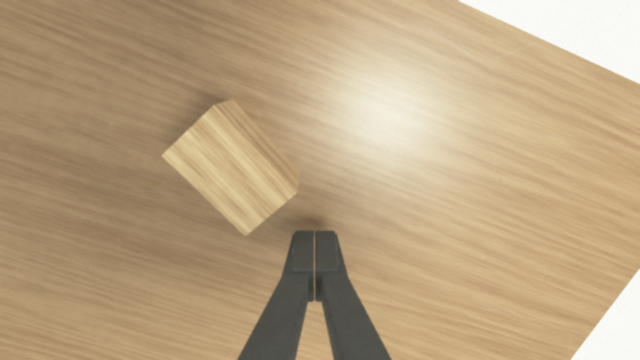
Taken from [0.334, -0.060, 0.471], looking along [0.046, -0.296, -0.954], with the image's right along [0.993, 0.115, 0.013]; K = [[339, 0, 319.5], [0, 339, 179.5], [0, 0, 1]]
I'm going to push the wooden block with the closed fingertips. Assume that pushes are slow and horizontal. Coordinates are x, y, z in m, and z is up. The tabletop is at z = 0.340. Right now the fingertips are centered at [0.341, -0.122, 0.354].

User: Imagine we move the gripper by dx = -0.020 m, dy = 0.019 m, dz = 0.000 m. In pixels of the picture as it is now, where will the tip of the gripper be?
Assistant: [264, 193]

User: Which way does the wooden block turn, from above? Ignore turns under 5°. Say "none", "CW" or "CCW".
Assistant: none

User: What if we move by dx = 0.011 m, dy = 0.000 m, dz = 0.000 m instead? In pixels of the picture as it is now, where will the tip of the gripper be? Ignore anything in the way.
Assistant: [343, 247]

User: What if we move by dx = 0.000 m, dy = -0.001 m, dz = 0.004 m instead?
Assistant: [314, 252]

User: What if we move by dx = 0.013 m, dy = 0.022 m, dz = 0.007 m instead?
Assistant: [359, 200]
